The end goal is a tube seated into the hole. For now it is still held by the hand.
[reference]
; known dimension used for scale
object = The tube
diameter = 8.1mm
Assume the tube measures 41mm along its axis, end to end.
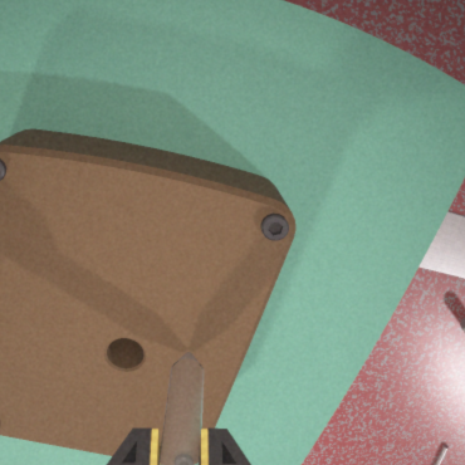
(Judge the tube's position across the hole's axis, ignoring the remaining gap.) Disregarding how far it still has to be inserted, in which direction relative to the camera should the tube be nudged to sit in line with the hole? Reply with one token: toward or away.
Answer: away

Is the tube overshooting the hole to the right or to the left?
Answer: right

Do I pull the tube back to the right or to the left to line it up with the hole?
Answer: left

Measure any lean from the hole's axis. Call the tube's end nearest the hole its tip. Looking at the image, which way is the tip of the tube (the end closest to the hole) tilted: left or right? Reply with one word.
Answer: right

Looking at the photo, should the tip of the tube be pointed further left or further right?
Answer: It should be pointed further left.

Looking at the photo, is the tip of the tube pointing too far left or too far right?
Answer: It's pointing too far right.
